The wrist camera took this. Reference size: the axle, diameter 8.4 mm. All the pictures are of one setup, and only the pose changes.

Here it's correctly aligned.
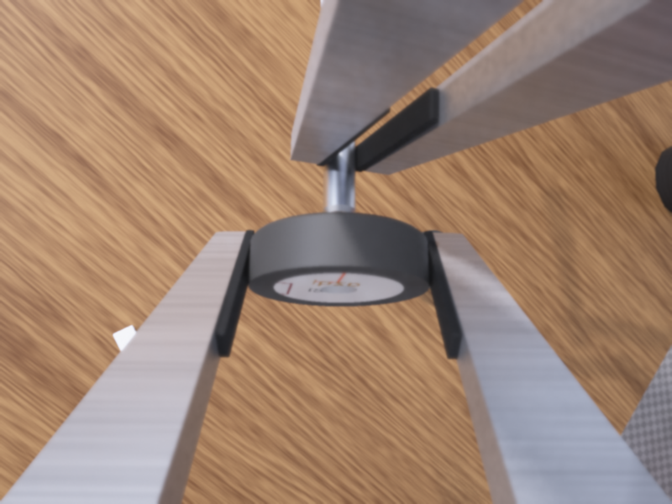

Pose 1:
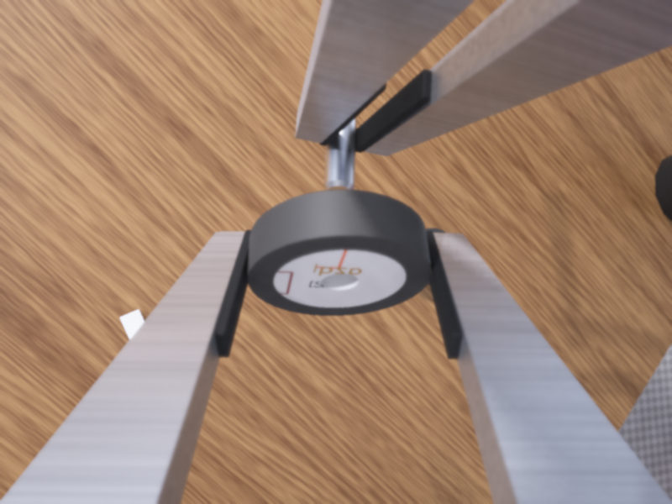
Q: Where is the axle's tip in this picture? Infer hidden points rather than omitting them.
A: (338, 190)

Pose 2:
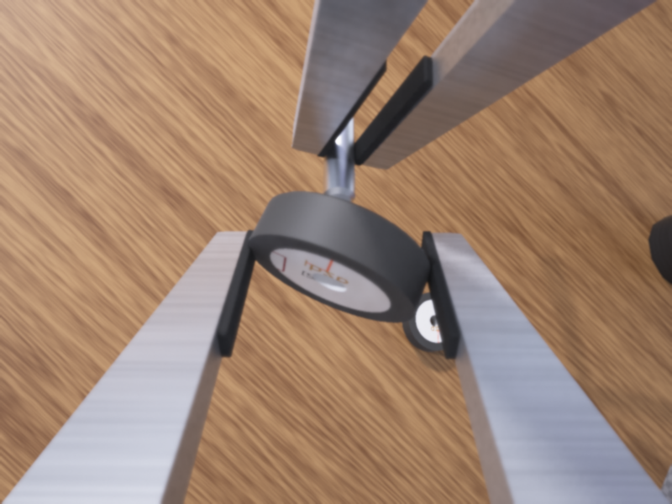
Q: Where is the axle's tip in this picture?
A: (338, 200)

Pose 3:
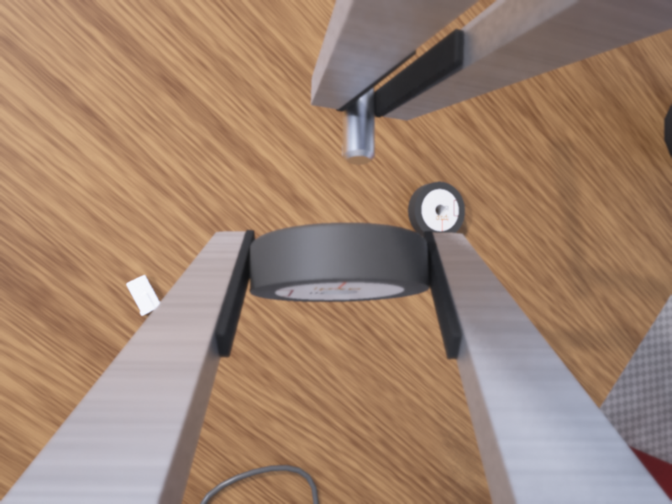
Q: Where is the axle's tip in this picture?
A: (358, 160)

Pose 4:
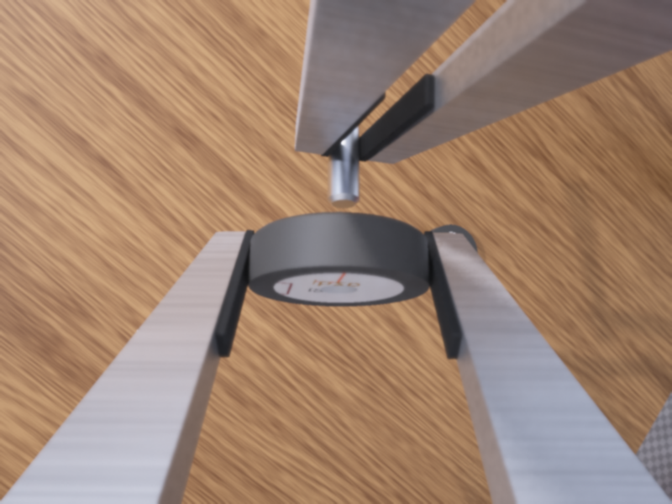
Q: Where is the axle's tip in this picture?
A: (343, 204)

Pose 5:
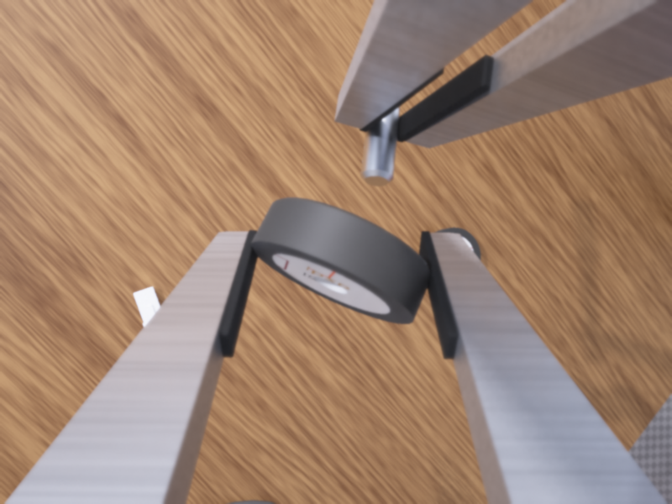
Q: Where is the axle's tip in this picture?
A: (376, 181)

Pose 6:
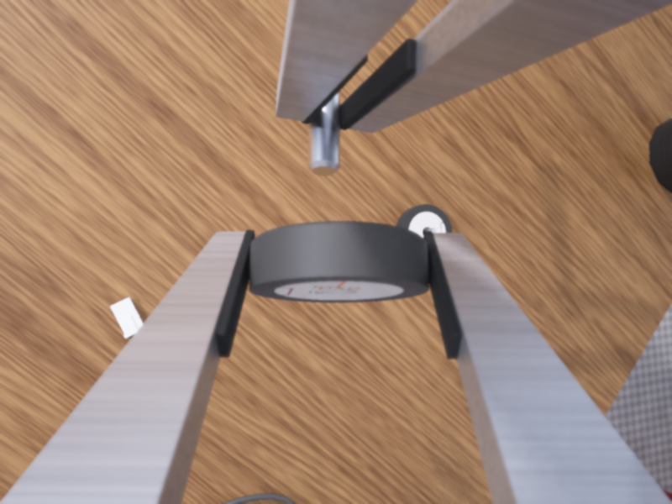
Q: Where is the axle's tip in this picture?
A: (323, 171)

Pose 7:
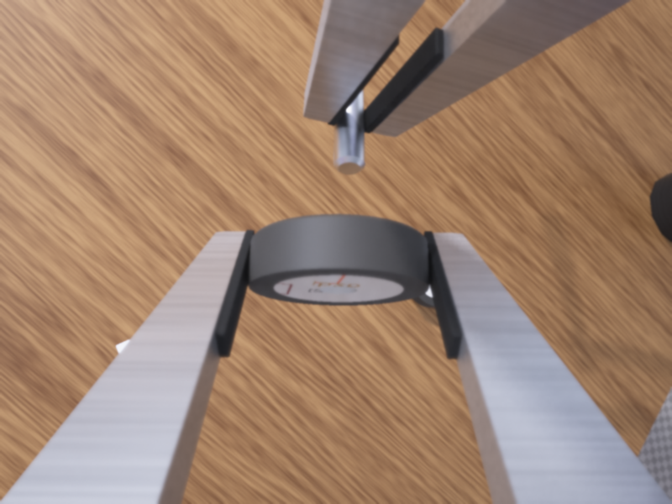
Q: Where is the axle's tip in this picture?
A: (349, 168)
